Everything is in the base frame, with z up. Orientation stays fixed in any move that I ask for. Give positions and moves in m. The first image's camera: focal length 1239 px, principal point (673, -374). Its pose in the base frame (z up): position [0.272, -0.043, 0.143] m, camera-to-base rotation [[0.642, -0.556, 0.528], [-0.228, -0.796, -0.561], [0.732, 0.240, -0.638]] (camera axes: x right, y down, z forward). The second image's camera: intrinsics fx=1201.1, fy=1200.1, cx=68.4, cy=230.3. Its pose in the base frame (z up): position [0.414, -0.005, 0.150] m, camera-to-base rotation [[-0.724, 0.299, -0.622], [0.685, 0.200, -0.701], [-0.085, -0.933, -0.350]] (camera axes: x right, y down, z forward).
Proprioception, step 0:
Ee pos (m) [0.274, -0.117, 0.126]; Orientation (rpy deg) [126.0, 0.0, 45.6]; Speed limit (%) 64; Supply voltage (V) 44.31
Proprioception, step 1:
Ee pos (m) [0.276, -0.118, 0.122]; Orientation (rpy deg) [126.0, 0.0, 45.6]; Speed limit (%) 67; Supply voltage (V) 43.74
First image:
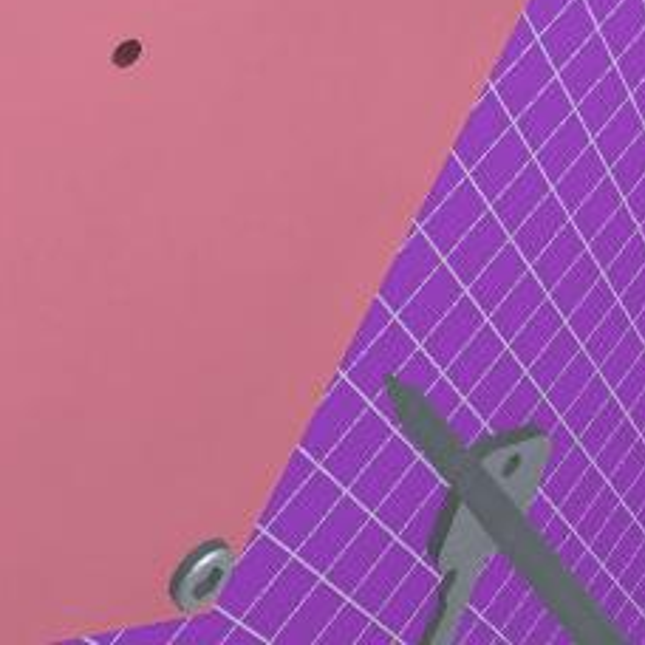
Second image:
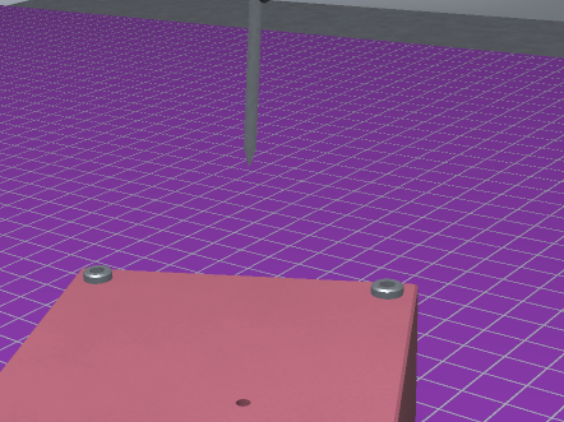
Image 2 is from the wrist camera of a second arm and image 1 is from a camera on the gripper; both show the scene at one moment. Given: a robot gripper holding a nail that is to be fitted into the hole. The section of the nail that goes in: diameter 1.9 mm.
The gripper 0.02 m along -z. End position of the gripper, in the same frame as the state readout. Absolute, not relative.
[0.276, -0.118, 0.102]
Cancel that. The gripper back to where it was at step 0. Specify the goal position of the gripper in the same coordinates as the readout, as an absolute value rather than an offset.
[0.274, -0.117, 0.126]
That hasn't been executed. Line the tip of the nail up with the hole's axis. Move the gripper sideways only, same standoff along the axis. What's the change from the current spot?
[0.002, -0.001, 0.000]
